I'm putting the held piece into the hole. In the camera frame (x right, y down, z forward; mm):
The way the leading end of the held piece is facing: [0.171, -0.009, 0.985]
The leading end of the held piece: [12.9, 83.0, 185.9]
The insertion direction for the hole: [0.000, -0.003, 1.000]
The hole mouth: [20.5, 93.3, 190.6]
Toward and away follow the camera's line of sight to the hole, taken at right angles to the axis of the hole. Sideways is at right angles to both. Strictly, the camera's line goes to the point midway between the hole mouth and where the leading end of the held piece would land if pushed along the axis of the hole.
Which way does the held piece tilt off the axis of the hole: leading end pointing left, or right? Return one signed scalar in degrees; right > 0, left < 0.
10
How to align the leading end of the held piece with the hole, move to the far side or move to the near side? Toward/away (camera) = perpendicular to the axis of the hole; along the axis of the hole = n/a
far side
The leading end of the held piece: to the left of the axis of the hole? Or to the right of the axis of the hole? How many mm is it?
6 mm left
